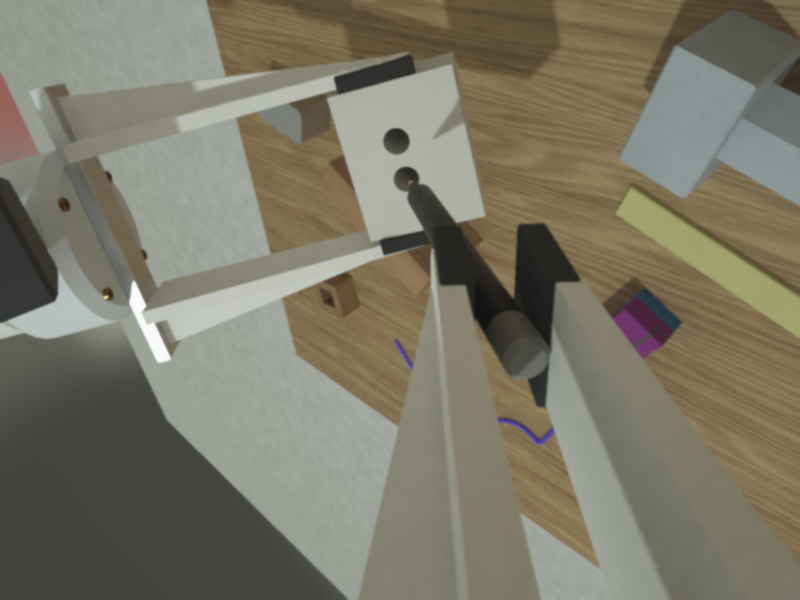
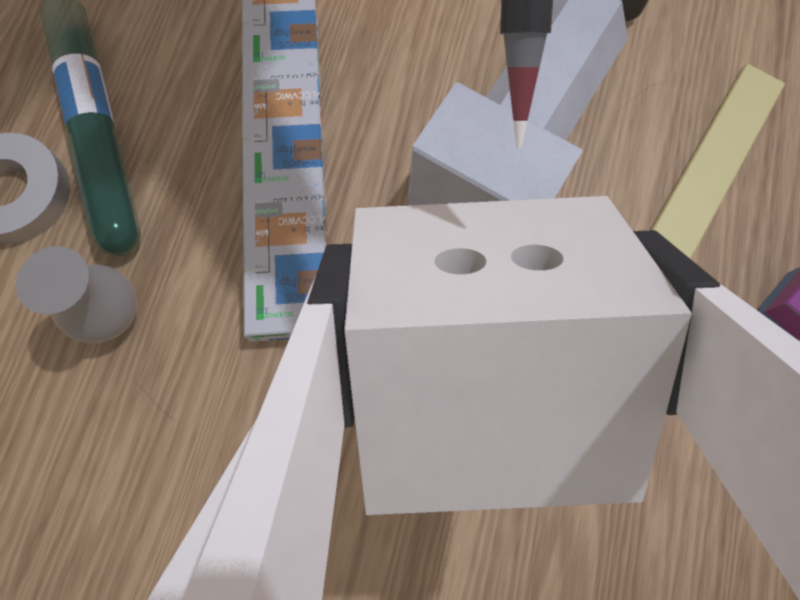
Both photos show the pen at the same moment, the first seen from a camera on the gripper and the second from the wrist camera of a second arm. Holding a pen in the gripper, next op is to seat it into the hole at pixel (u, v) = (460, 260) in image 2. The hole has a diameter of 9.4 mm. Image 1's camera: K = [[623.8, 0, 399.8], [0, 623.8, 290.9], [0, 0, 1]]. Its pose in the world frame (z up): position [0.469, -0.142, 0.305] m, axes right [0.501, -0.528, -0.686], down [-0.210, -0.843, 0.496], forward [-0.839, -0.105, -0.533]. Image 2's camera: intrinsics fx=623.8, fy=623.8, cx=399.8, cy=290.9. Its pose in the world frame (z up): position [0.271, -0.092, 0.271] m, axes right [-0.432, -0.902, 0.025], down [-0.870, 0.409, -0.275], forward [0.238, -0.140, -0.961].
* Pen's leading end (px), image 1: (410, 181)
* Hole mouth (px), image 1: (396, 141)
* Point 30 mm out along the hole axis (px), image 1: (387, 163)
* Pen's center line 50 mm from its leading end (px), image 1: (443, 232)
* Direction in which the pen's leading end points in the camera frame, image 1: [-0.15, -0.41, 0.90]
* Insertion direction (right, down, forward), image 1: [0.09, -0.43, 0.90]
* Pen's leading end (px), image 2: (518, 147)
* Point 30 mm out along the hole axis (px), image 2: (462, 93)
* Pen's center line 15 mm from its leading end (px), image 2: (524, 52)
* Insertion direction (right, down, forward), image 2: [0.04, 0.84, 0.55]
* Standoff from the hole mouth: 19.3 mm
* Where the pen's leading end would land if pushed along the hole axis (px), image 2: (512, 247)
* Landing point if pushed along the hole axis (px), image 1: (414, 166)
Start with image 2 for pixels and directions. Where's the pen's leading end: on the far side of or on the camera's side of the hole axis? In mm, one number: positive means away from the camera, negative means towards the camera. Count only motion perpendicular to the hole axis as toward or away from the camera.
5.4
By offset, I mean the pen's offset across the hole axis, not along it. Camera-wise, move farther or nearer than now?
Nearer
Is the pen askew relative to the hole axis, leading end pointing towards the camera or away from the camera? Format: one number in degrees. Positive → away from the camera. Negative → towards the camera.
-14
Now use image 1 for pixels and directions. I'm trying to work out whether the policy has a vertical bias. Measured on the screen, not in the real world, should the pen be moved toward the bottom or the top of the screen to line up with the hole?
Top
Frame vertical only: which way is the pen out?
Toward the bottom
